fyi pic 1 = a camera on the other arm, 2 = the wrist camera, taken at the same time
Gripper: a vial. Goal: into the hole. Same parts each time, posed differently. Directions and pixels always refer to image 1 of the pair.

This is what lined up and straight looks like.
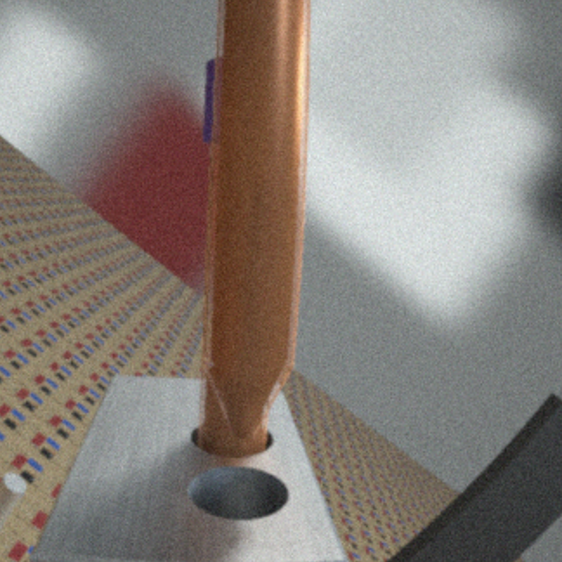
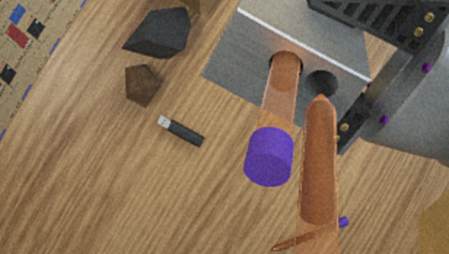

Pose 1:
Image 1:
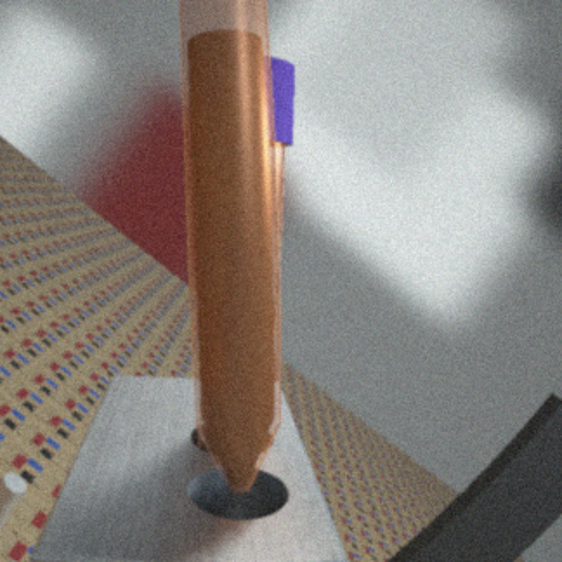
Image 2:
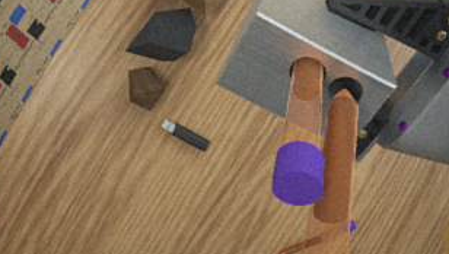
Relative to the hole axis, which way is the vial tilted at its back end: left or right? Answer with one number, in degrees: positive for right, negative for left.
-5
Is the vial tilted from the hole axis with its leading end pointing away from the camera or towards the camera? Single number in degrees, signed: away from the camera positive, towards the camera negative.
-3
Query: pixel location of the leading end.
x=239, y=488
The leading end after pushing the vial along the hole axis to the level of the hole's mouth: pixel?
x=239, y=490

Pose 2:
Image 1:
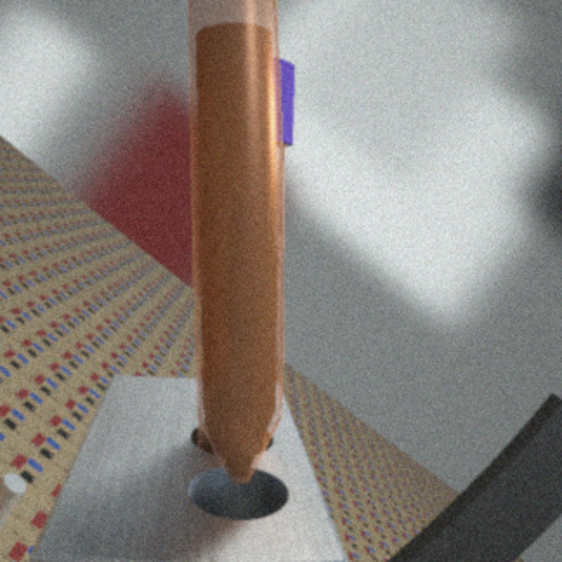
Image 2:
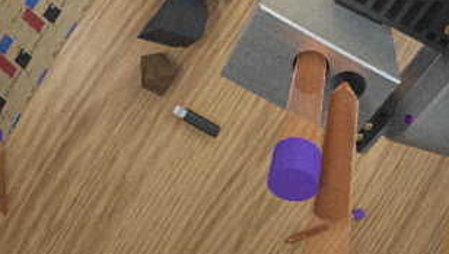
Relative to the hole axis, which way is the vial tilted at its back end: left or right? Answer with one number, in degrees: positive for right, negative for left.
-4
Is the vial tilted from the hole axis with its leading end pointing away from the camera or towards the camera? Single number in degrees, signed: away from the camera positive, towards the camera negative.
-1
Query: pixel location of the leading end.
x=239, y=479
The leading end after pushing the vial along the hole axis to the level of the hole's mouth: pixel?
x=238, y=484

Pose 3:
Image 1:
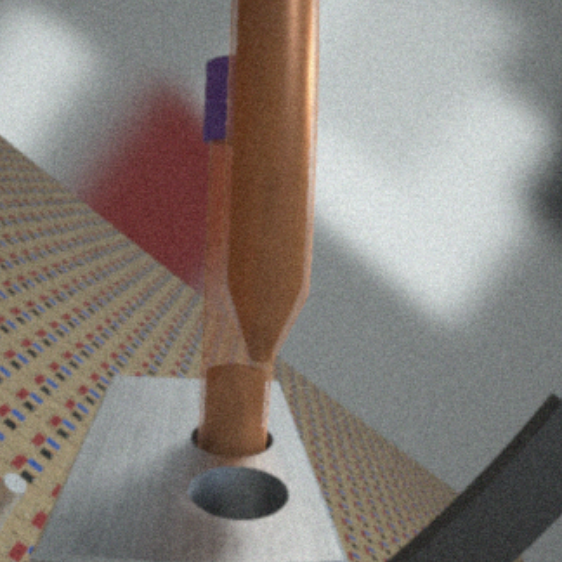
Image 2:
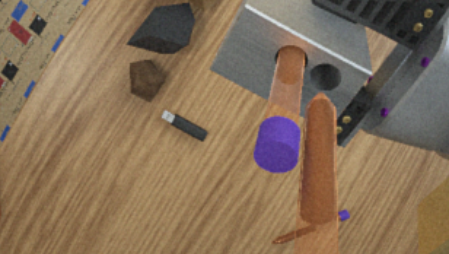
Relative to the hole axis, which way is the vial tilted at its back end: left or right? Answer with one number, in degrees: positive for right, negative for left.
0
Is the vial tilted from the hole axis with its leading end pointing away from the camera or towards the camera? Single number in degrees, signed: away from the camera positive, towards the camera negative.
0
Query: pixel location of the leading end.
x=259, y=366
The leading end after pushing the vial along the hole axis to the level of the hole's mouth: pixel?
x=249, y=481
